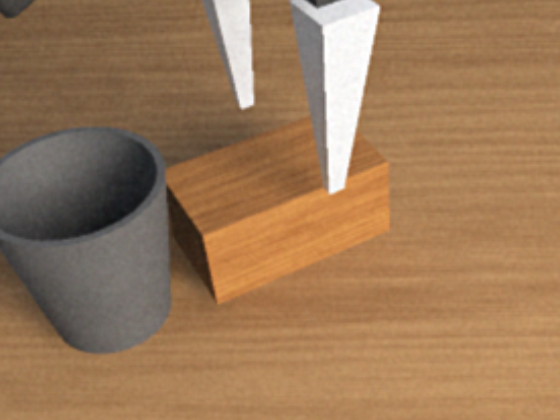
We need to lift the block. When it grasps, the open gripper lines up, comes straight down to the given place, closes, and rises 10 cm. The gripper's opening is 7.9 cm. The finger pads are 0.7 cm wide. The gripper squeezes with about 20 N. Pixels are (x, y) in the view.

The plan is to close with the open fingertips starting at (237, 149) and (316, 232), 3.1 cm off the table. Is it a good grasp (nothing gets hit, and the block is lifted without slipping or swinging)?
Yes
